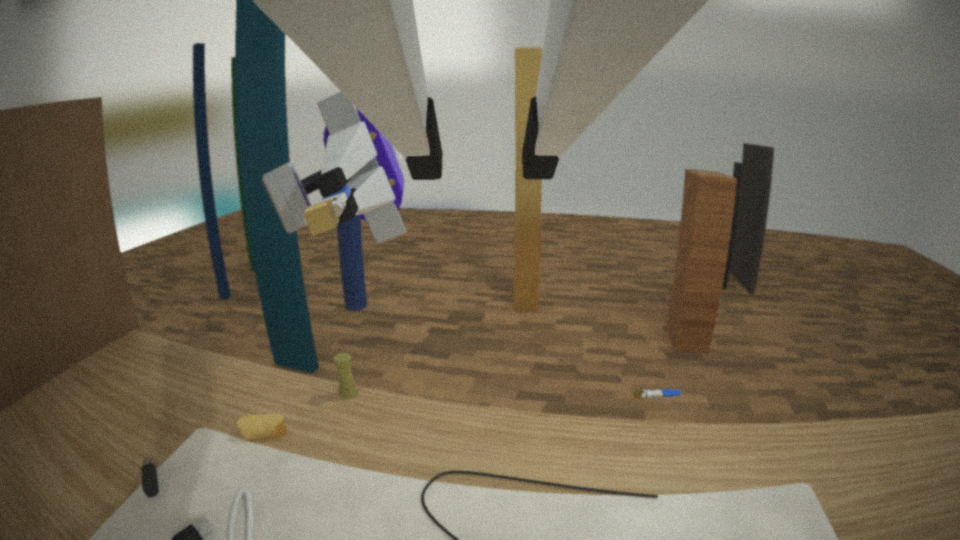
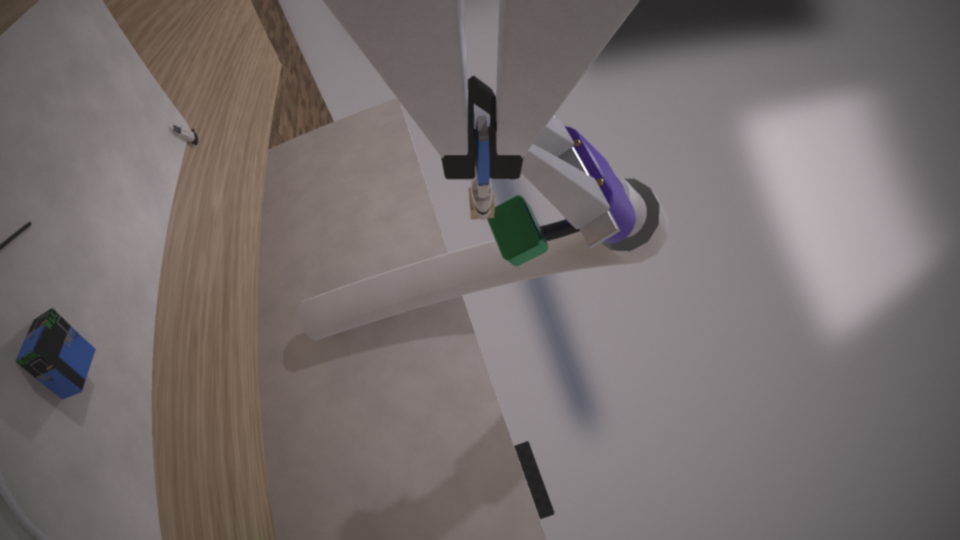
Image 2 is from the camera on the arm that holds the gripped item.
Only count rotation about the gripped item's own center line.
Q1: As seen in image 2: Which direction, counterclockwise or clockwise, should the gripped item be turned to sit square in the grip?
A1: clockwise
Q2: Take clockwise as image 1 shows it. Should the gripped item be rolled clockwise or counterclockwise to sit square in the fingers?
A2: counterclockwise
